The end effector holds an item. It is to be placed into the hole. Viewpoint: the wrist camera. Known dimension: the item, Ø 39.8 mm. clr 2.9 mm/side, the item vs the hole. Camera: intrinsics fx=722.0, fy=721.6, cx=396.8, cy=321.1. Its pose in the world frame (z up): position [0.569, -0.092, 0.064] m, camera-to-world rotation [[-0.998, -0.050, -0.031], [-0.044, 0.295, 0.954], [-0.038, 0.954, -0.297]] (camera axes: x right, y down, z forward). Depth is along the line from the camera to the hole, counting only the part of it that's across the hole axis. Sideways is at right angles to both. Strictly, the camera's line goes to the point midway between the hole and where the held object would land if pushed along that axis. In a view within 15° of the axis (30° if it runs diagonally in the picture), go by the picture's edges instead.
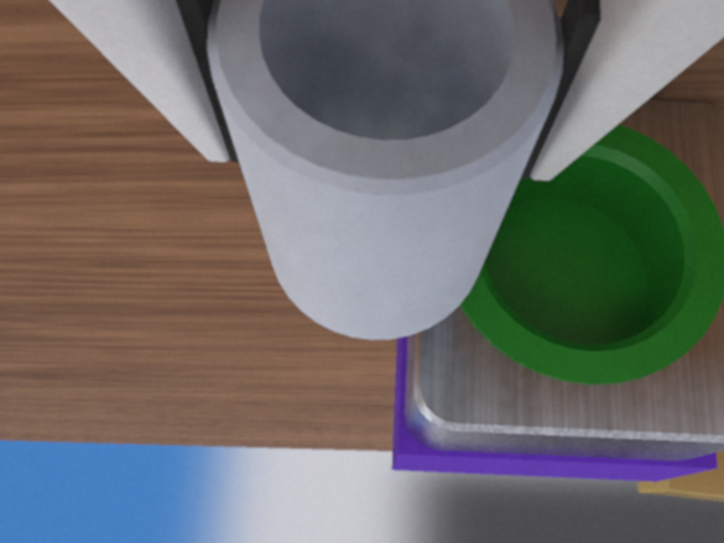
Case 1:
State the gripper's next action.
Shift the item 39 mm right and 26 mm to the far side. Then slide it straight in.
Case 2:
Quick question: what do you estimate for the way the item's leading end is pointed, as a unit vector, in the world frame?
[0.00, 1.00, 0.00]
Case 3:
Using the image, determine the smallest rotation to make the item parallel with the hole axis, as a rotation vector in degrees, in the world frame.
[0, 0, 0]
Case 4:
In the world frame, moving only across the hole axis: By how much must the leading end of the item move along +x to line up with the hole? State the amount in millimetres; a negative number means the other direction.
-46
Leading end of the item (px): [377, 236]
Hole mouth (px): [586, 242]
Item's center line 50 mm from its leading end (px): [386, 64]
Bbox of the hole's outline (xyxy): [484, 151, 688, 341]
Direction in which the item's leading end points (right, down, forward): [-0.05, 0.30, 0.95]
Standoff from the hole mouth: 22 mm
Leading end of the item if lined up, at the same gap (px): [619, 197]
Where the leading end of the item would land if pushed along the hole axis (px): [375, 277]
